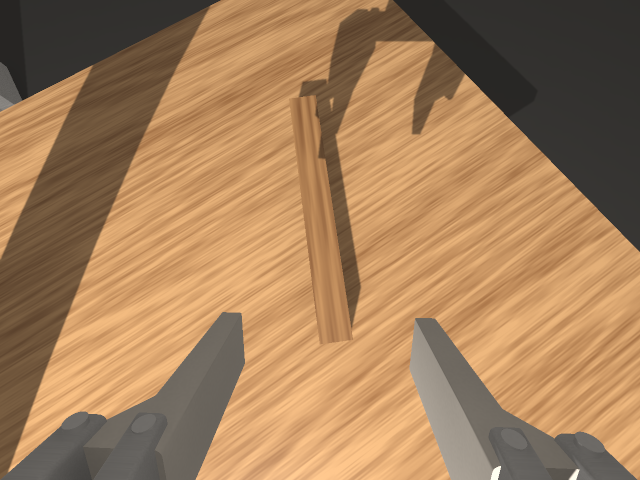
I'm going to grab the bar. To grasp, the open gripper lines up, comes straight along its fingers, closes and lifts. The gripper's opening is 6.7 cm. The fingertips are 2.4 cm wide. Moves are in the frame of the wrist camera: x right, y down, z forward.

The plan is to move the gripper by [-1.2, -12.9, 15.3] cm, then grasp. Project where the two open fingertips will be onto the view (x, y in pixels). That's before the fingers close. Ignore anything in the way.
[274, 144] and [346, 145]

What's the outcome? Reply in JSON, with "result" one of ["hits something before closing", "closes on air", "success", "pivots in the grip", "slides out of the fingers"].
{"result": "success"}

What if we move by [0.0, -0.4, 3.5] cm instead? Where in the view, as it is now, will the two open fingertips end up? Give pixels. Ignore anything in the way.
[261, 308] and [390, 312]

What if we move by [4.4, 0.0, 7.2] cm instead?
[340, 301] and [445, 303]
